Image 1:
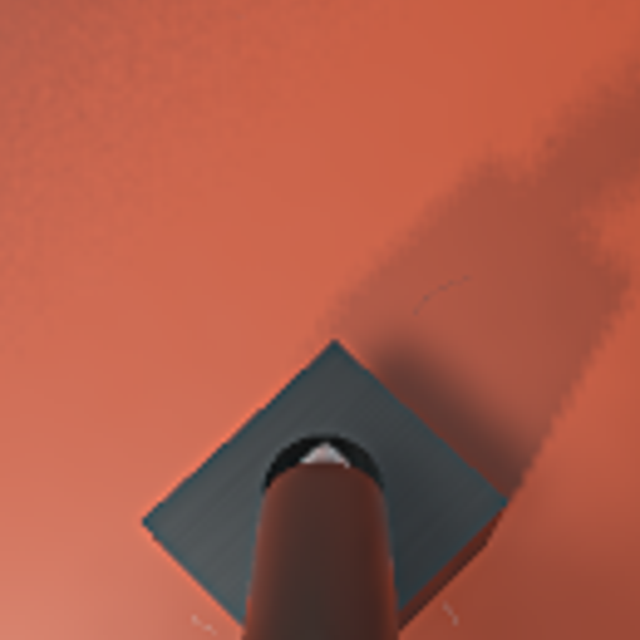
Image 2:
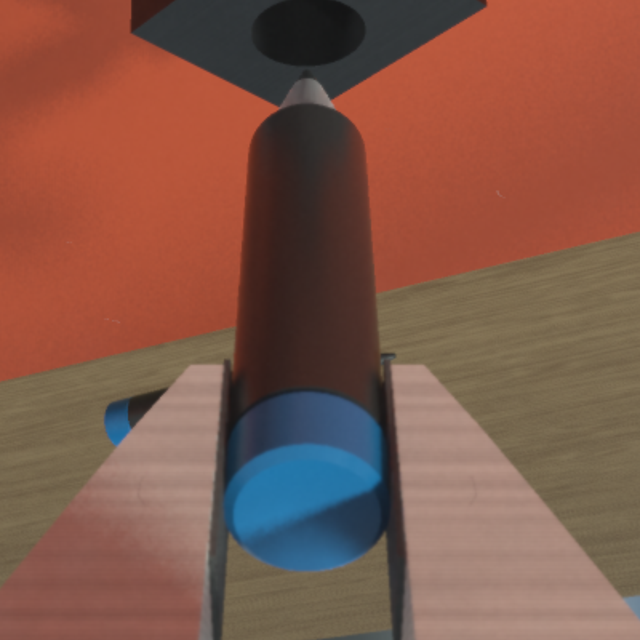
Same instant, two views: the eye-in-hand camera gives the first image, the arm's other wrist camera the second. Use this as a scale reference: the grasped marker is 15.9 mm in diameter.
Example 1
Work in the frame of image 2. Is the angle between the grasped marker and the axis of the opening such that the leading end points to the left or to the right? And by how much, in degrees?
1° right
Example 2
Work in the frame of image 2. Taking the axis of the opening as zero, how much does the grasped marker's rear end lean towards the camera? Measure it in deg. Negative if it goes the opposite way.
32
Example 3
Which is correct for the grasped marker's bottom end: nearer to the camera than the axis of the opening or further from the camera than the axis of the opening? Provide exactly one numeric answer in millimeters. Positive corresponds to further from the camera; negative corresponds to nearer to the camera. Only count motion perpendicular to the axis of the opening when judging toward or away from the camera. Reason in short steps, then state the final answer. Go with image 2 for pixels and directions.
Leading end at (307, 74), opening at (308, 32)
Gap along the axis ≈ 2.9 mm
Pushed straight in, it lands at (306, 57)
Its miss has a component of 24.8 px further from the camera
Scale that way ≈ 4.02 px/mm
Offset = 24.8 / 4.02 = 6.2 mm
Answer: 6.2
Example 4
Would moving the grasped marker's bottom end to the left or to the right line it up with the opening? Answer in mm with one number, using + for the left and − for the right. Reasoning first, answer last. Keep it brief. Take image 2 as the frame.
Leading end at (307, 74), opening at (308, 32)
Gap along the axis ≈ 2.9 mm
Pushed straight in, it lands at (306, 57)
Its miss has a component of 2.8 px to the left
Scale that way ≈ 6.75 px/mm
Offset = 2.8 / 6.75 = 0.4 mm
Answer: -0.4
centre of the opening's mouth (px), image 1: (323, 492)
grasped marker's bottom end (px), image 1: (325, 445)
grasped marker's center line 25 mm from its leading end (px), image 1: (323, 513)
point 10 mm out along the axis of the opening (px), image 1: (320, 479)
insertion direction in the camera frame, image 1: [0.04, 0.51, 0.86]
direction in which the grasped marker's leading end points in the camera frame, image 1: [0.01, -0.02, 1.00]
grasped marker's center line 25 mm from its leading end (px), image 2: (307, 150)
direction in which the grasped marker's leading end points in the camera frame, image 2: [0.00, -0.59, 0.80]
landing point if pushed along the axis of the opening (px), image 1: (326, 450)
